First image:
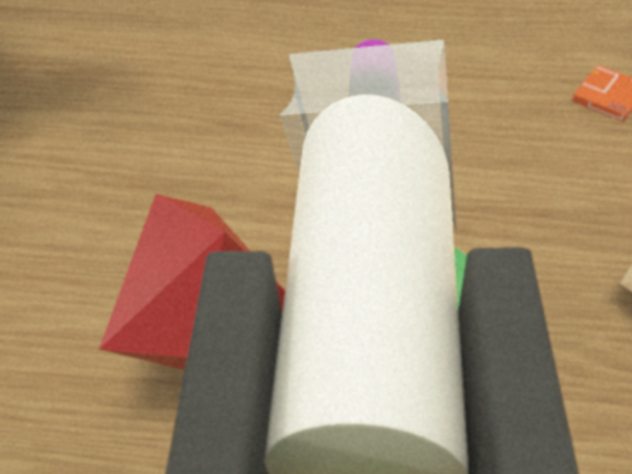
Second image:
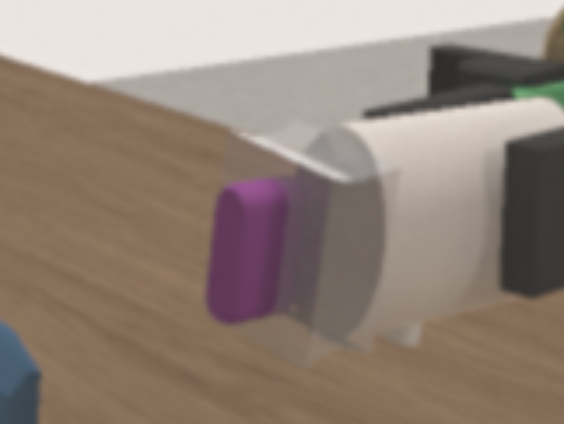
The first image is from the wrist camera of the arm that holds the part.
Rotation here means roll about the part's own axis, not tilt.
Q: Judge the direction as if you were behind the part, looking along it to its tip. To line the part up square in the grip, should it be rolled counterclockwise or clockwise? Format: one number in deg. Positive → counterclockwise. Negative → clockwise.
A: -7

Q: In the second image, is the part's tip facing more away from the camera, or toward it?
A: Toward

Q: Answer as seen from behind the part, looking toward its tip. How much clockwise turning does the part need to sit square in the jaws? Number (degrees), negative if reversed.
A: 7

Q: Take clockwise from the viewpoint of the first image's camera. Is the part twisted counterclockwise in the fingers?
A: Yes

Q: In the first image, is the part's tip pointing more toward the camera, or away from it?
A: Away
